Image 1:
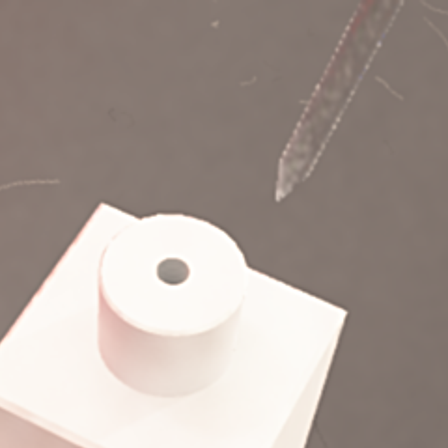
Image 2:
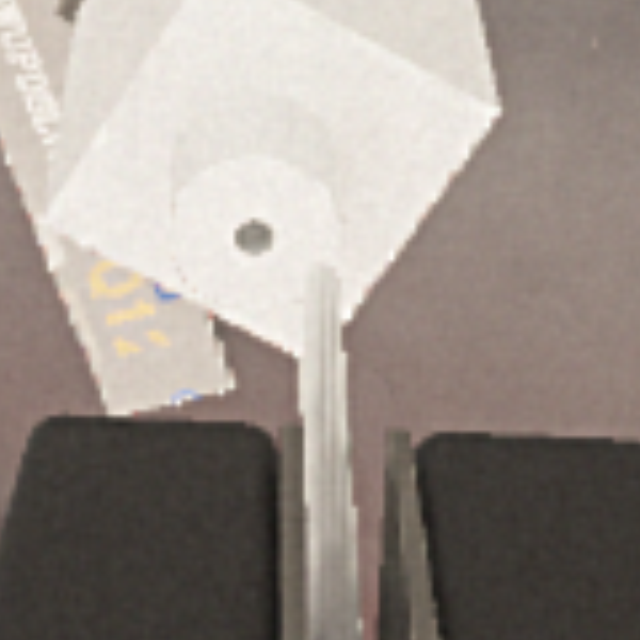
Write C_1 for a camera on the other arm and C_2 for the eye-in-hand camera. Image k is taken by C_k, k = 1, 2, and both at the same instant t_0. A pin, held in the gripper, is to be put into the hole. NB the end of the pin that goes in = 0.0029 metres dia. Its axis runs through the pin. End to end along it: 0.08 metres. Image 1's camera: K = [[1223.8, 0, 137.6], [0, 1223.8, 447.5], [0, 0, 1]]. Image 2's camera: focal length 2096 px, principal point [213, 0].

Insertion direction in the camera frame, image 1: [-0.03, 0.48, 0.87]
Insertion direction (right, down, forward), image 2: [0.02, -0.42, 0.91]
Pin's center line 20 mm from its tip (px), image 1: [367, 28]
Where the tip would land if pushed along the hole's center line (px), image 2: [312, 155]
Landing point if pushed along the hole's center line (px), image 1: [255, 309]
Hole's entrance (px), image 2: [254, 237]
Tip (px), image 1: [278, 198]
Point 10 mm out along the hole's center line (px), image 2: [254, 300]
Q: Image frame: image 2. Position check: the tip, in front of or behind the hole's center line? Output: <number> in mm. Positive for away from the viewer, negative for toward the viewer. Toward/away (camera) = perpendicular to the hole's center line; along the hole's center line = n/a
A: -8.2
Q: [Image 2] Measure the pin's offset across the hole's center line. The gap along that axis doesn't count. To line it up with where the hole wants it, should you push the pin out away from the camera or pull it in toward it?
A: Push out
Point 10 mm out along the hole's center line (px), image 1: [179, 209]
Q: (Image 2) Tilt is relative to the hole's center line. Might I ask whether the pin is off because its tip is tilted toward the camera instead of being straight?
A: No
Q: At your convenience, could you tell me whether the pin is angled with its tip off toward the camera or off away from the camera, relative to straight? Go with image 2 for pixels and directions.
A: Away
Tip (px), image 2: [318, 262]
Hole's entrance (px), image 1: [172, 271]
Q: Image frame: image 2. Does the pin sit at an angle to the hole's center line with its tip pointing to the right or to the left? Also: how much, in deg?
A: 0 degrees
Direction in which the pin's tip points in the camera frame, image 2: [0.03, -0.21, 0.98]
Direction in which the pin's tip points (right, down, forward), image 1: [-0.25, 0.49, 0.83]
